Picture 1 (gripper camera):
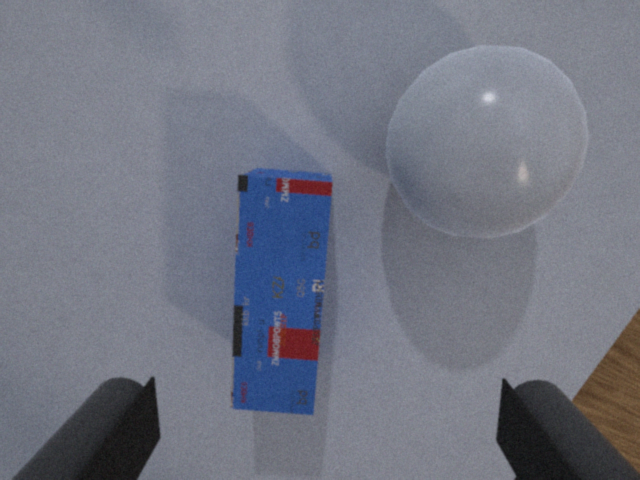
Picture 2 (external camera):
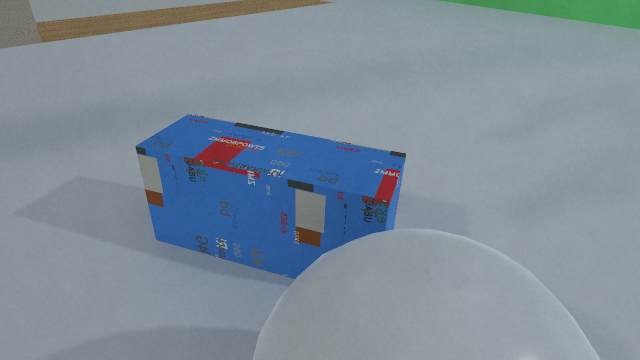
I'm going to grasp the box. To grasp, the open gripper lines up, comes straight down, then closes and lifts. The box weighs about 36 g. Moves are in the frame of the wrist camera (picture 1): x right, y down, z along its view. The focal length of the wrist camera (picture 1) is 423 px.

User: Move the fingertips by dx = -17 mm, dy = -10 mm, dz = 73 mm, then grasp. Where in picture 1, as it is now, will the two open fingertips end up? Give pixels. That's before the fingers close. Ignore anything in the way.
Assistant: (187, 305) and (371, 305)

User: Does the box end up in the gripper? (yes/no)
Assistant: no
